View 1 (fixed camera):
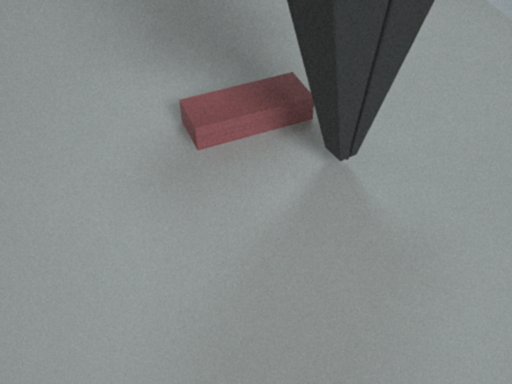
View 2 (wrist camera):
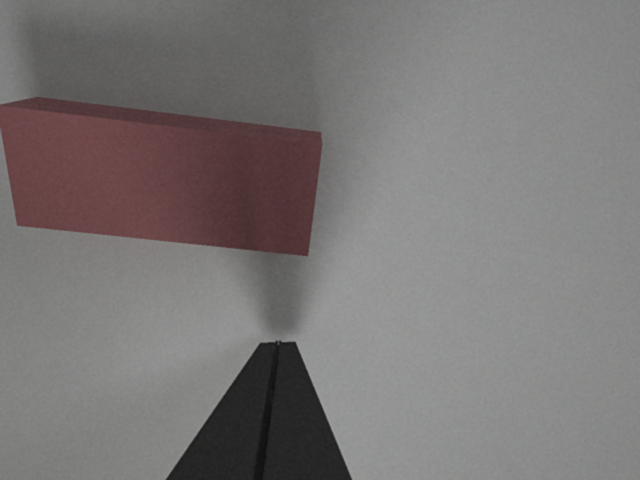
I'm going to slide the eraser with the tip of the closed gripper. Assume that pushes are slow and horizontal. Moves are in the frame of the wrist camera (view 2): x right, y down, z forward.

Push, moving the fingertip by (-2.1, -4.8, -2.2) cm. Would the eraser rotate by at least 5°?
Yes.
